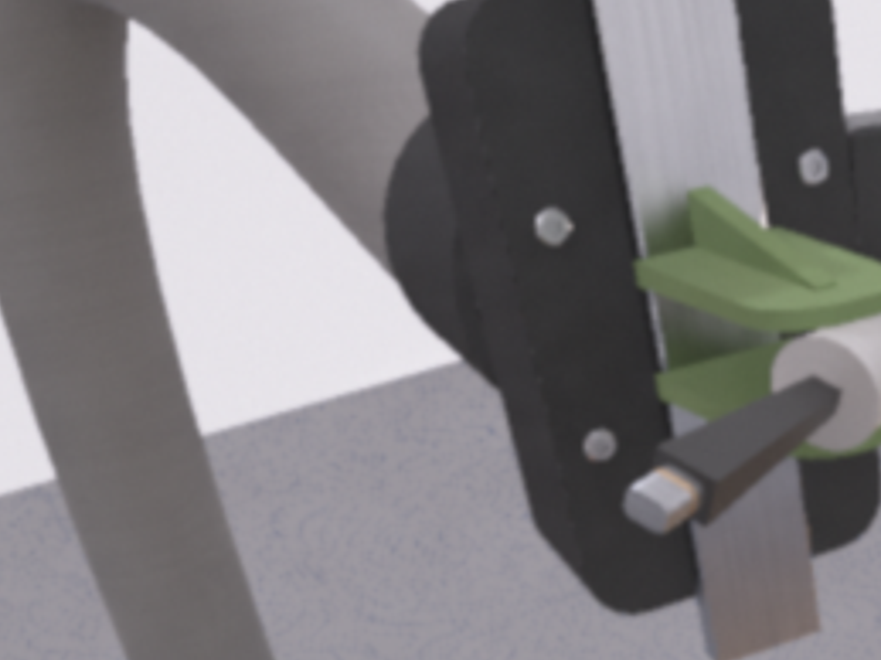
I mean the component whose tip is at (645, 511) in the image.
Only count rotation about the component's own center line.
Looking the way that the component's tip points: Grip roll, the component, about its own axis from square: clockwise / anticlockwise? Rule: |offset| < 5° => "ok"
Anticlockwise
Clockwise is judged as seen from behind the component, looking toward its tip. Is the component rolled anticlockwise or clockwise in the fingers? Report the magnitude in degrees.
25° anticlockwise
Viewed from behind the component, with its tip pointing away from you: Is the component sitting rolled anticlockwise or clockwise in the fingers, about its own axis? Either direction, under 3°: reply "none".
Anticlockwise
